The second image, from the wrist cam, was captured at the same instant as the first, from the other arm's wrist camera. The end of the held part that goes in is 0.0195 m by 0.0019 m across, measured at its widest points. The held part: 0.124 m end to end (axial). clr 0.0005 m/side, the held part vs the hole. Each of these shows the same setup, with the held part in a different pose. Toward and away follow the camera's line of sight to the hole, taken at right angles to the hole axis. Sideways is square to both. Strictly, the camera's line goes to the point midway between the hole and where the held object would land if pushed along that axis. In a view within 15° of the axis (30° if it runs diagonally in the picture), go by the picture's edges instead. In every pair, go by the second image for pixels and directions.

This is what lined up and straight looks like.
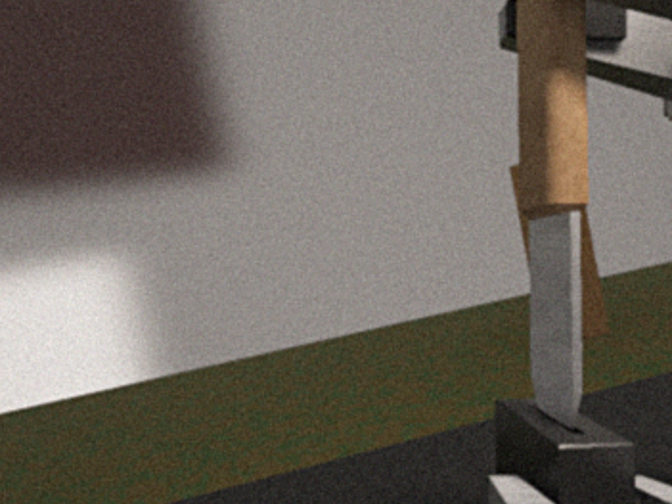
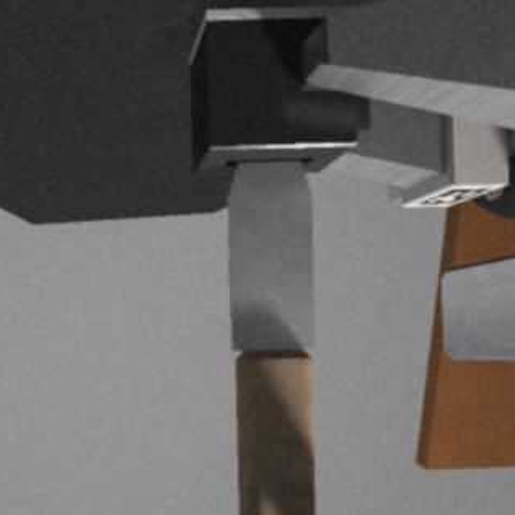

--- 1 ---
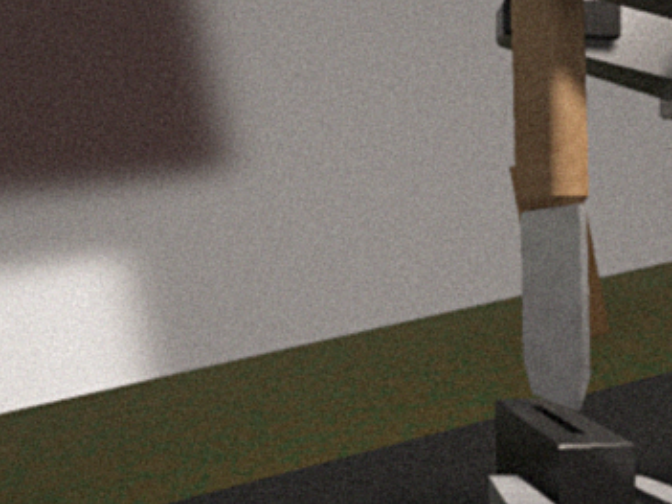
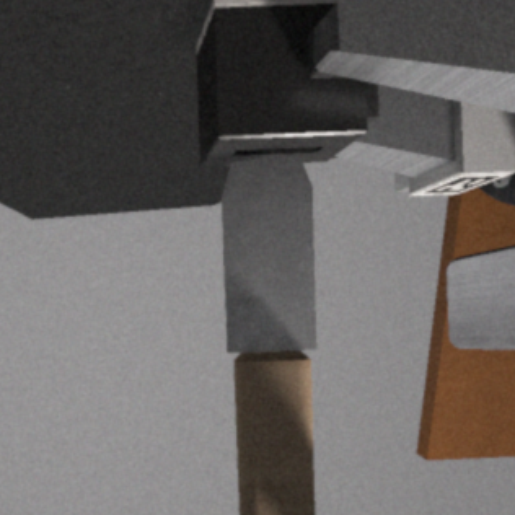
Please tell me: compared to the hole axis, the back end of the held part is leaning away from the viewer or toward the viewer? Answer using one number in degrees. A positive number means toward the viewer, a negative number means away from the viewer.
-1

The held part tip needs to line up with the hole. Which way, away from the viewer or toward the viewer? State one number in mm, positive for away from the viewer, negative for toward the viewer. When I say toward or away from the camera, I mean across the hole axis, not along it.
3.7

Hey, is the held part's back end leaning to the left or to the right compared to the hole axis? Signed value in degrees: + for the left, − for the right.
0

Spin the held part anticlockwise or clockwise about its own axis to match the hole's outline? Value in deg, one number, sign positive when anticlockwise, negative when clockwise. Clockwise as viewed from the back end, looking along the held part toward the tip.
-14
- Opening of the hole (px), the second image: [277, 151]
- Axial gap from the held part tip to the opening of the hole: 2.5 mm
